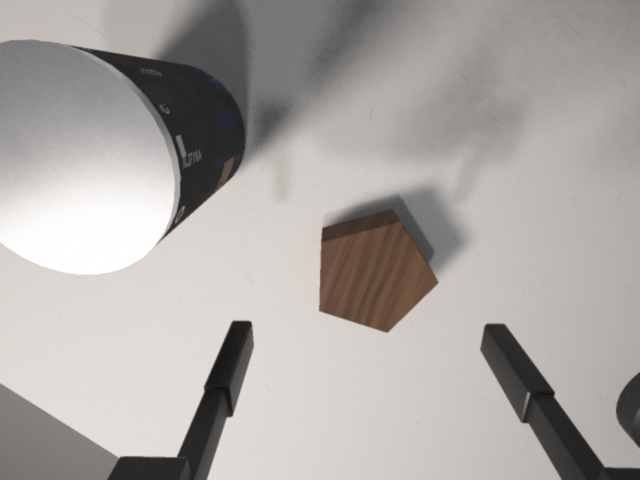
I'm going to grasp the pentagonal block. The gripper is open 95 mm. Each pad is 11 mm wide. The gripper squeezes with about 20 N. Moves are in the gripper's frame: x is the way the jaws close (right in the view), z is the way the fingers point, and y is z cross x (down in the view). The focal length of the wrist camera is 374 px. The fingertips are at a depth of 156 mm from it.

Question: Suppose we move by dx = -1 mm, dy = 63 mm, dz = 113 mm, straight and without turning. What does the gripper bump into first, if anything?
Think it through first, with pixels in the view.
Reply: Path of the gripper's tip: (366, 335) to (349, 313)
Height above the table: 96 mm to -18 mm
After 110 mm, a finger hits the table at (420, 309).
Answer: The table

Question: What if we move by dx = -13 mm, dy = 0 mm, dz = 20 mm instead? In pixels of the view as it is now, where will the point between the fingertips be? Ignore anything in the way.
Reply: (335, 309)

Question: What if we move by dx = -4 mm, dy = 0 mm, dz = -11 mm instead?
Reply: (358, 352)
